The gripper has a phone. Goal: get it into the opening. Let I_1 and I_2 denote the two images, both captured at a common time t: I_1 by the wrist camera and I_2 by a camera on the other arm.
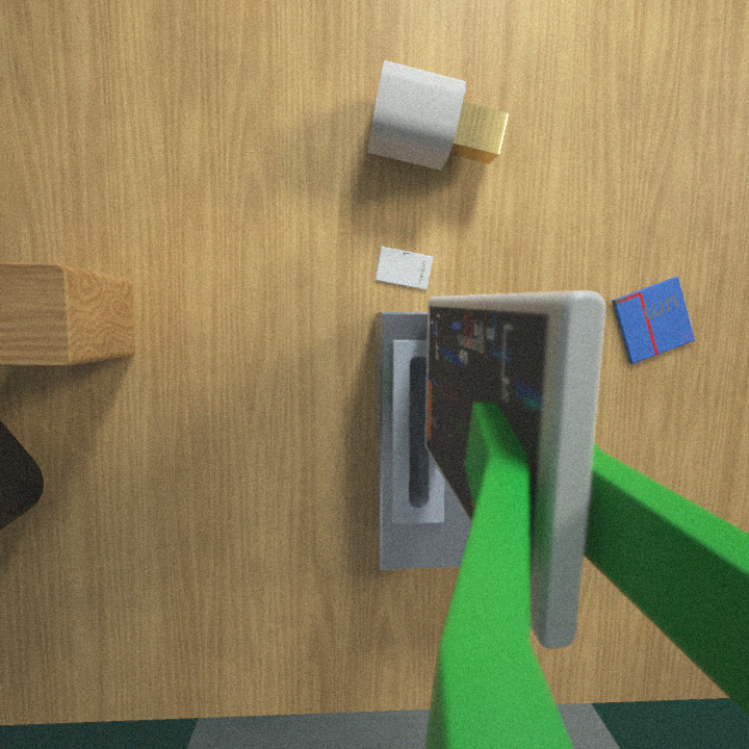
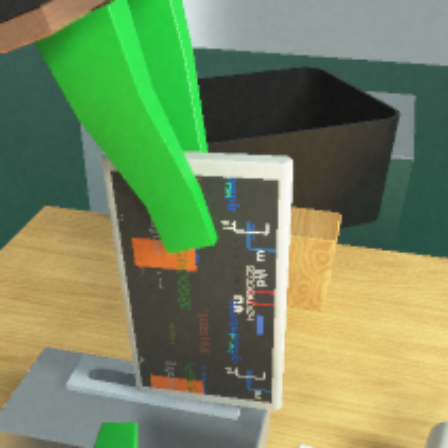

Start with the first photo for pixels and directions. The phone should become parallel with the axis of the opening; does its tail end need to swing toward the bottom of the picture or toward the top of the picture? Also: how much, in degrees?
3.1° up
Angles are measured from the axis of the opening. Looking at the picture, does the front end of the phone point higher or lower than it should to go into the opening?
higher
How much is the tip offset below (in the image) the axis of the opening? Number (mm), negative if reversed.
-24.9
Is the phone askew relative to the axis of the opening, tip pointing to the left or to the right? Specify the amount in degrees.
1.0° left
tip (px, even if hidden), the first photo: [434, 375]
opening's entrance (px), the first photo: [419, 434]
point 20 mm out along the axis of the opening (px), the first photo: [428, 447]
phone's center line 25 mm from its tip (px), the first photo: [449, 387]
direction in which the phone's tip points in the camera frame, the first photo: [-0.08, -0.17, 0.98]
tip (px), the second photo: [207, 397]
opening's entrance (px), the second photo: [156, 383]
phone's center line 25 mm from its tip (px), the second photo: [205, 352]
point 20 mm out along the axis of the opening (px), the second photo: [154, 348]
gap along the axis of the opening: 2.1 mm
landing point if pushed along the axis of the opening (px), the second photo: [207, 400]
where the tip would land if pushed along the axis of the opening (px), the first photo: [433, 375]
